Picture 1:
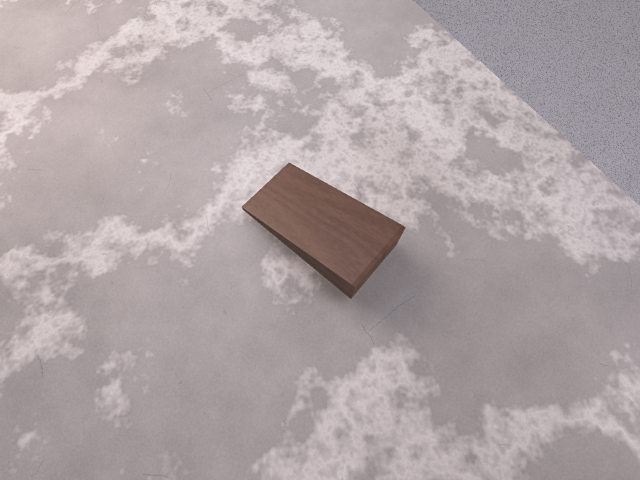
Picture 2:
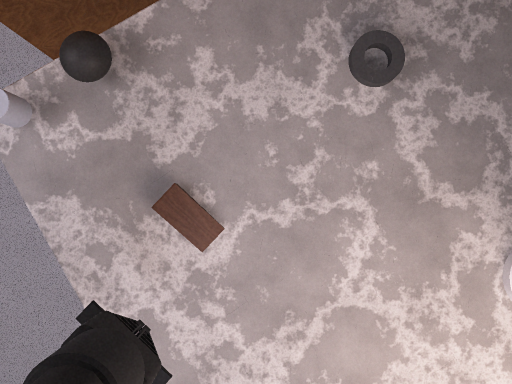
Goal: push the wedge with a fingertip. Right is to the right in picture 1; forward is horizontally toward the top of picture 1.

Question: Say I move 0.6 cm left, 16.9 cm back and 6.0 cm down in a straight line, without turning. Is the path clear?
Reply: No
